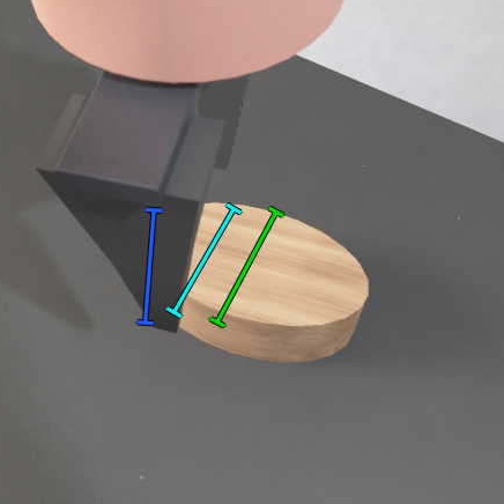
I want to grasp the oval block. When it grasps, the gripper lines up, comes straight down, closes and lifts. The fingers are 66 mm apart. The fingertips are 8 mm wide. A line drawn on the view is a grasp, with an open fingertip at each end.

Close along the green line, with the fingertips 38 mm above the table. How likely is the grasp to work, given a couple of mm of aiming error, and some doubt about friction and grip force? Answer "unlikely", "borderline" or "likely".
unlikely
